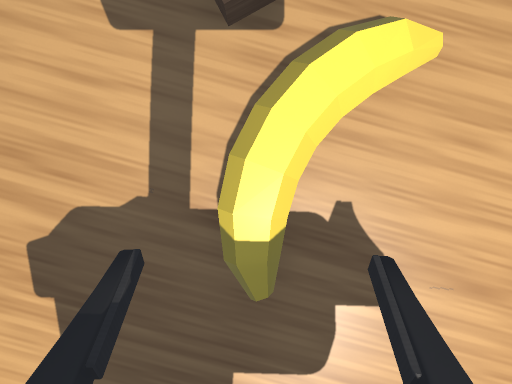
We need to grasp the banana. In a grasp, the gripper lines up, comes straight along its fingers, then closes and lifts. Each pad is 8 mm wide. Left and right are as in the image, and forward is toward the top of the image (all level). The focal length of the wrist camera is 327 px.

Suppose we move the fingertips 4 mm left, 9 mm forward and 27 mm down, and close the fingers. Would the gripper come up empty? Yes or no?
No

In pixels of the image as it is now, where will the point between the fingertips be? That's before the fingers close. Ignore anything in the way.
(247, 223)

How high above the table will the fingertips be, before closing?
10 mm
